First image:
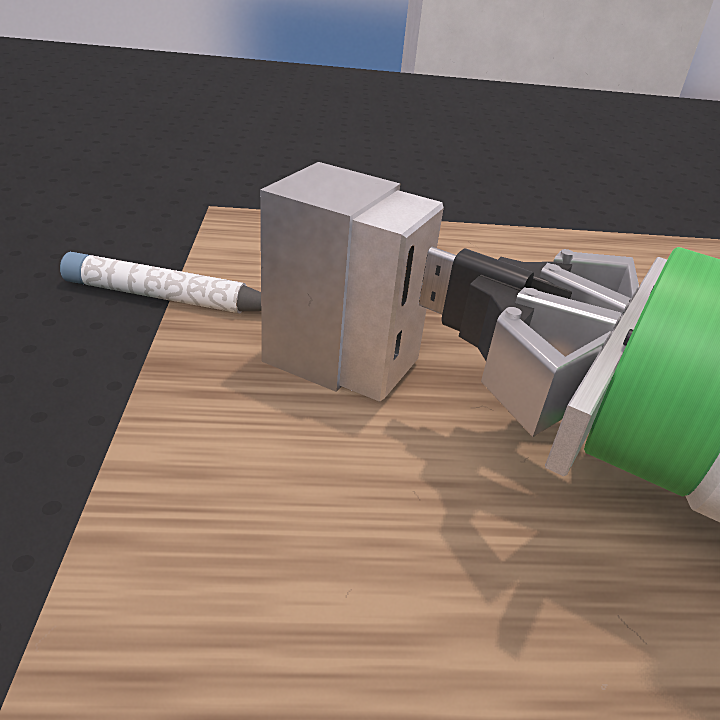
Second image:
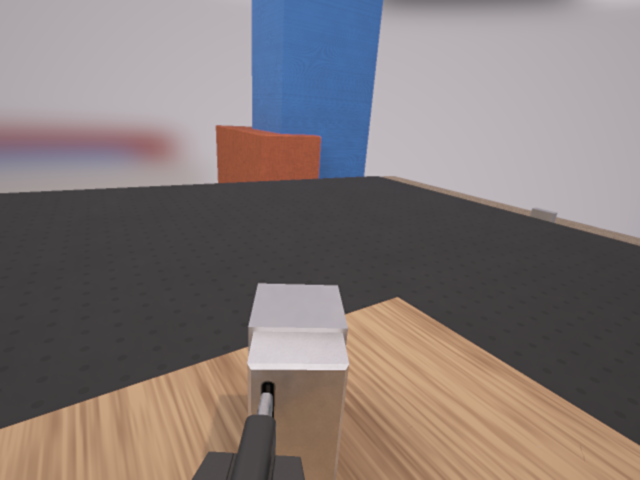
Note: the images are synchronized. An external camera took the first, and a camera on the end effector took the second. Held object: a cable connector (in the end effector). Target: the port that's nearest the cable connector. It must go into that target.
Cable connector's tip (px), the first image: (425, 276)
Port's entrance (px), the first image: (407, 276)
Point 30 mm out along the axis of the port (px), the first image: (485, 301)
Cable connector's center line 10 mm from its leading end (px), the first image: (450, 286)
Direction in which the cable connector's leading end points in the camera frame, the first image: [-0.84, -0.38, 0.39]
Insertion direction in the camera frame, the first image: [-0.88, -0.33, 0.34]
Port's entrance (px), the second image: (267, 407)
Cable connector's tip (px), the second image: (266, 418)
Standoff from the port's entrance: 6.7 mm
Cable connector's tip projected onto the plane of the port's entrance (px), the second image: (267, 402)
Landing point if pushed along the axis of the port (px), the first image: (408, 271)

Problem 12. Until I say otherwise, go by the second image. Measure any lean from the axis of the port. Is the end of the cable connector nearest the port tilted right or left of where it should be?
right

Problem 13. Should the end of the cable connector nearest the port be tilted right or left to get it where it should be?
left

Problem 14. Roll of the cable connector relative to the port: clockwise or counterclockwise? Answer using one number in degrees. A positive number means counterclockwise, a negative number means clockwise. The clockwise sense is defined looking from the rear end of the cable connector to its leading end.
0.0

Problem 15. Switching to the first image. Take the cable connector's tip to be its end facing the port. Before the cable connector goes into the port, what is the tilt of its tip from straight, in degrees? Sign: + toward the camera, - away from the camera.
-3.4°

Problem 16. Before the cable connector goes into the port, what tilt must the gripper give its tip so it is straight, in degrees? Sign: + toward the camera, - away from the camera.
+3.4°

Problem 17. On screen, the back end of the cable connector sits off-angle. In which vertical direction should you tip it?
Up
